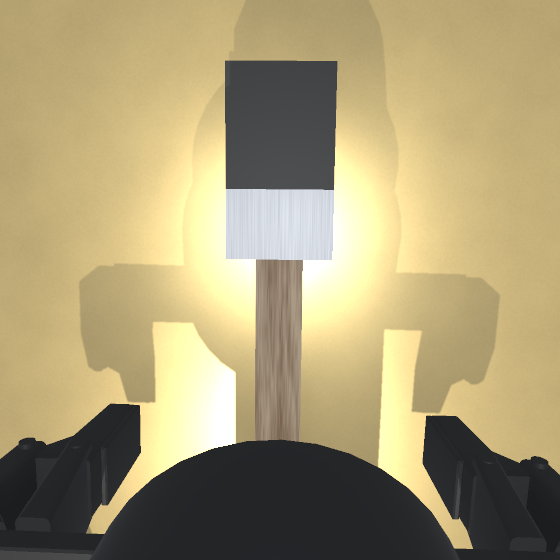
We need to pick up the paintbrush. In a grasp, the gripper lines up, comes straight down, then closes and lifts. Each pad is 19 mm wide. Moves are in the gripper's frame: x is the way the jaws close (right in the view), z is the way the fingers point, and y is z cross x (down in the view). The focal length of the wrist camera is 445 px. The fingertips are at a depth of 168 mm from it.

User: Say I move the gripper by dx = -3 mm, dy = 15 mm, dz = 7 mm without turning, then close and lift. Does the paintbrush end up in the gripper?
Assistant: No.

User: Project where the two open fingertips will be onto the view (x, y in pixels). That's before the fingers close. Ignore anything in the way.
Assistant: [138, 454] and [406, 464]

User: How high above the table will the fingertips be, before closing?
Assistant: 14 mm

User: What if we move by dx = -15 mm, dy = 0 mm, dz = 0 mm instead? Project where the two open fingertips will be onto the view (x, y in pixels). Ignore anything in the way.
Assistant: [102, 428] and [384, 439]

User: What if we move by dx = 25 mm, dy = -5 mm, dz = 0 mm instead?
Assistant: [206, 418] and [491, 429]
